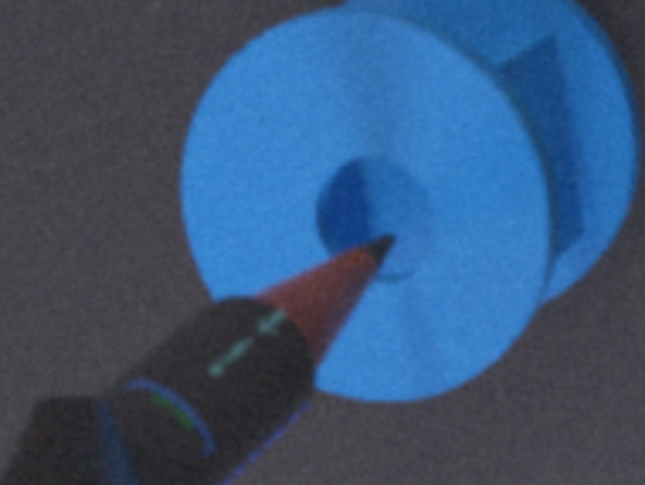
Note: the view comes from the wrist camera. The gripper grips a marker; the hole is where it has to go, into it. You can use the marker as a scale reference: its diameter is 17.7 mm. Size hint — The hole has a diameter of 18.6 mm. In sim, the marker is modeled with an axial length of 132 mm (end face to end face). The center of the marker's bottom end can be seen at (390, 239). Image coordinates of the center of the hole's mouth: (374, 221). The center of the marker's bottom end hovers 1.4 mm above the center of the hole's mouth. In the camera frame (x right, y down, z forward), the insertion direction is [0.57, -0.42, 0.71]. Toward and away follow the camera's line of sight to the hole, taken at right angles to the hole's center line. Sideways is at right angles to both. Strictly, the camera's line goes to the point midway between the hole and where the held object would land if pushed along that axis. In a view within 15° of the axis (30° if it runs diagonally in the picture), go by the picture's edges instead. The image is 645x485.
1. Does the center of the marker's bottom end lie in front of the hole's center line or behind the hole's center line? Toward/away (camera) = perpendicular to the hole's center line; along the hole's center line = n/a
In front
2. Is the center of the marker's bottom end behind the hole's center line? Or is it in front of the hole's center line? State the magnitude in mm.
1.2 mm in front
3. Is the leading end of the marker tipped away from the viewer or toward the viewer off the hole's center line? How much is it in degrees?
3 degrees toward
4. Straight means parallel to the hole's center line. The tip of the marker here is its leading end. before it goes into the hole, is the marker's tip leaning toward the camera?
yes
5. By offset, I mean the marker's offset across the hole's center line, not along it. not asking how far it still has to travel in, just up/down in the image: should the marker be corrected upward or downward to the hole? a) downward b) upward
b
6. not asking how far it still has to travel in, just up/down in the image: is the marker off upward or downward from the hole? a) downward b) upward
a
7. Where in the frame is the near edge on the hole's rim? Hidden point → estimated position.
(422, 186)
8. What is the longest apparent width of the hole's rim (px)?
131
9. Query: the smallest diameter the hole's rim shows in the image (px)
116
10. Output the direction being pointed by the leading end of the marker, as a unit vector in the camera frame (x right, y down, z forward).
[0.56, -0.48, 0.67]
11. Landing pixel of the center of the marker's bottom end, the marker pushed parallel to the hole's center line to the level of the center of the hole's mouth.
(394, 236)
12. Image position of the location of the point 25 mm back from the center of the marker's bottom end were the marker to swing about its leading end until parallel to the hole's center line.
(308, 299)
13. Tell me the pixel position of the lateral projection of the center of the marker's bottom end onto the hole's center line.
(370, 224)
